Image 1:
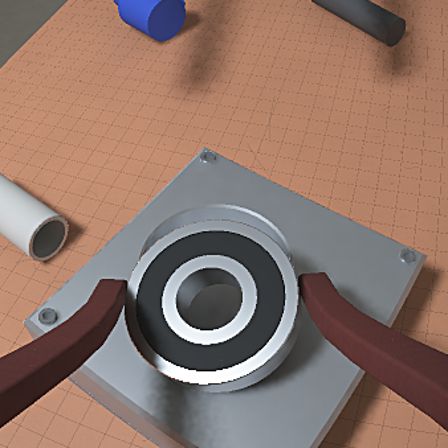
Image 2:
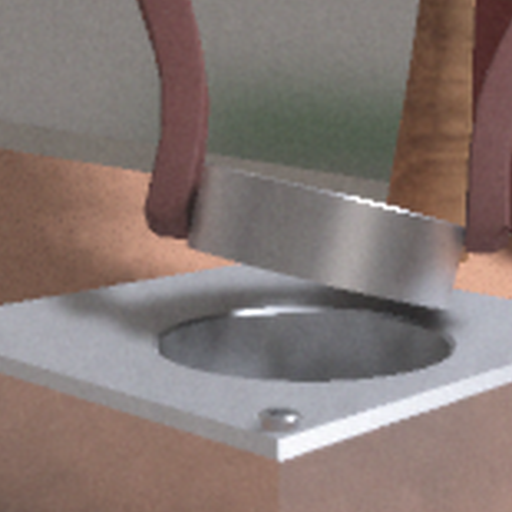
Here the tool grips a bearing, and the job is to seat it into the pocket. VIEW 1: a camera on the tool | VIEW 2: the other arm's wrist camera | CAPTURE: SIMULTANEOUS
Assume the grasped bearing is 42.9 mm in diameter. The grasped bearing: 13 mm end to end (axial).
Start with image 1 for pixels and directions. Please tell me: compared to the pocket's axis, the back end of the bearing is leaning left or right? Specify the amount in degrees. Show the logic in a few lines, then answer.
Leading end at (218, 312)
10 mm back along its center line: (211, 302)
If it were straight, that would be at (219, 295)
The difference has a component of 7.9 px left
At about 4.12 px/mm, that's 7.9 / 4.12 = 1.9 mm
Its back end leans asin(1.9 / 10) = 11° that way, so its leading end points right
So: Left, 11 deg

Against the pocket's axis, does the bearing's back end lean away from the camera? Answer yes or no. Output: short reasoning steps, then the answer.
Leading end at (218, 312)
10 mm back along its center line: (211, 302)
If it were straight, that would be at (219, 295)
The difference has a component of 6.5 px towards the camera
At about 3.52 px/mm, that's 6.5 / 3.52 = 1.8 mm
Its back end leans asin(1.8 / 10) = 10° that way, so its leading end points away from the camera
So: No

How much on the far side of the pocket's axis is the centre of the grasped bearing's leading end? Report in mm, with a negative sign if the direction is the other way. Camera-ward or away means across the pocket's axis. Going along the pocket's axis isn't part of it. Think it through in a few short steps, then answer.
Image 1: leading end at (218, 312), pocket at (216, 264)
Image 2: leading end at (318, 277), pocket at (306, 340)
Let g be the gap along the axis, d the offset away from image 1's camera, and s the offset to the right in image 1
s ≈ 1.1 mm
In image 1 it looks -12.8 mm out along the axis: 0.52 g + 0.85 d - 0.01 s = -12.8
In image 2 it looks 10.1 mm out along the axis: 0.97 g - 0.24 d + 0.04 s = 10.1
Solving: g = 5.8 mm, d = -18.6 mm
So: -18.6

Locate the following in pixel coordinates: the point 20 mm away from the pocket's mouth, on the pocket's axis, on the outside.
(216, 224)

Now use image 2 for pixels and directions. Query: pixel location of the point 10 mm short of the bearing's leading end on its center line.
(333, 215)

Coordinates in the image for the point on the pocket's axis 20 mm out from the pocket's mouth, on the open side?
(307, 204)

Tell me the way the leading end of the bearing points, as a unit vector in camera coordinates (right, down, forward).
[-0.23, 0.97, 0.06]

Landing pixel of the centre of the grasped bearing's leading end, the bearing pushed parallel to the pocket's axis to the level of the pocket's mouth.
(318, 312)

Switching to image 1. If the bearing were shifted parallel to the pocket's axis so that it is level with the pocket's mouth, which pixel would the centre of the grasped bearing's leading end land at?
(218, 322)

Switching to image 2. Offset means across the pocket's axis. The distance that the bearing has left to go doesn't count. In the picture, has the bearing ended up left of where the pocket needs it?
No

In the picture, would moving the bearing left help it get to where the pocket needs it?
Yes
